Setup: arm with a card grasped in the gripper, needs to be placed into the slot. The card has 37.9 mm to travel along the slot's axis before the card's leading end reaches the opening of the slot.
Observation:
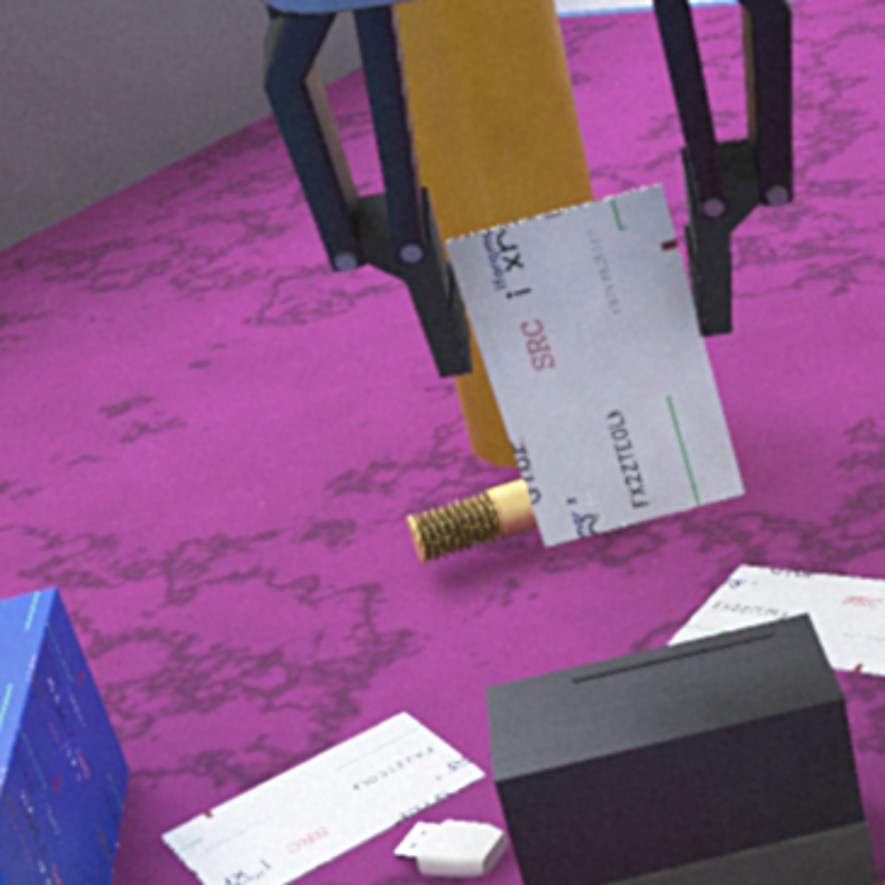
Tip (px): (645, 519)
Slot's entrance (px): (674, 656)
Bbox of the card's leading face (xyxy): [551, 494, 739, 545]
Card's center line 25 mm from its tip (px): (620, 436)
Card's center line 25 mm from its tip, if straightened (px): (626, 434)
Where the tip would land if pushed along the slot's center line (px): (671, 641)

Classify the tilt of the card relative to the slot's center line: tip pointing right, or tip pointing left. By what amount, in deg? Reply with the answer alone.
4 deg right

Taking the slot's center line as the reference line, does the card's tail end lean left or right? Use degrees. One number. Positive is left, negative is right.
+4

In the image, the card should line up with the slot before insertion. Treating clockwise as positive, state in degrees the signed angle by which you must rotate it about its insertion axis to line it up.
-3°

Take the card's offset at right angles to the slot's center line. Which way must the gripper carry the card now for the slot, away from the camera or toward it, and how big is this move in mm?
Toward the camera, 8 mm.

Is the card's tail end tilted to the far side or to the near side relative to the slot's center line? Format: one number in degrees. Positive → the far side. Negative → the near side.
0
